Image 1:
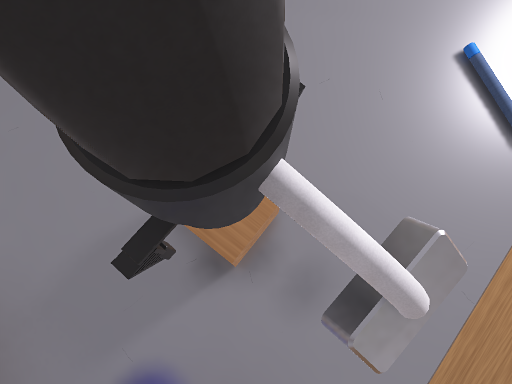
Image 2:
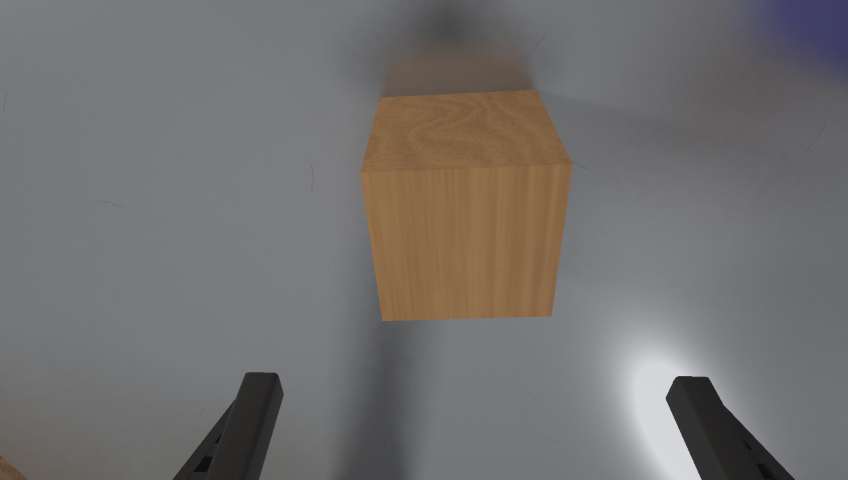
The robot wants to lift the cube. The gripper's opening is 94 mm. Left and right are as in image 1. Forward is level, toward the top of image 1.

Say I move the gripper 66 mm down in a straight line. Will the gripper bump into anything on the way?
No
